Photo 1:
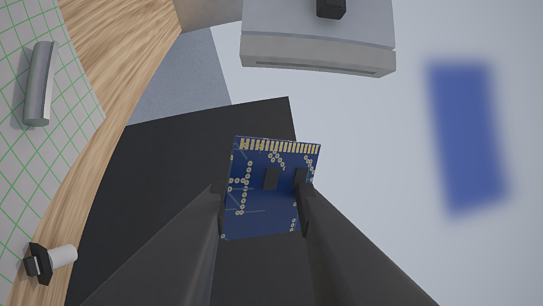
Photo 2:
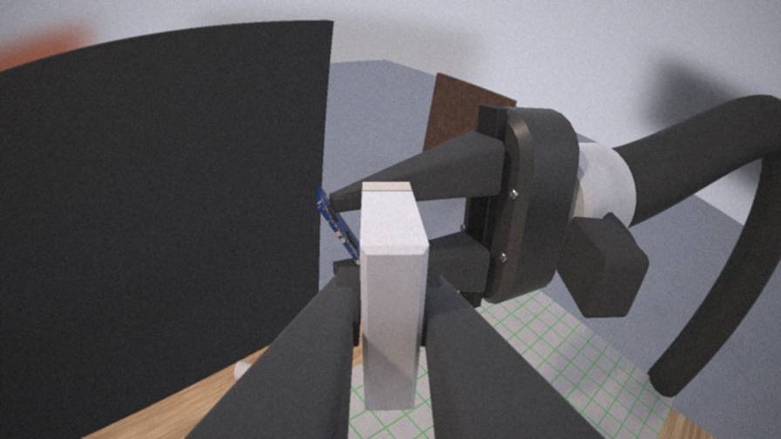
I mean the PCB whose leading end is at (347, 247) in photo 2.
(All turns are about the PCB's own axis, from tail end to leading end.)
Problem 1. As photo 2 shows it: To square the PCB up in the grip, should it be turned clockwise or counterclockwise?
clockwise
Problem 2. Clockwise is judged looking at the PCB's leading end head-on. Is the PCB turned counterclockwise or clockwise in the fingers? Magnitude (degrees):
31° counterclockwise
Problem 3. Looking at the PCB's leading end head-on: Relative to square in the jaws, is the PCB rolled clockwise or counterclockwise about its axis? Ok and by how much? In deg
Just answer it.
31° counterclockwise
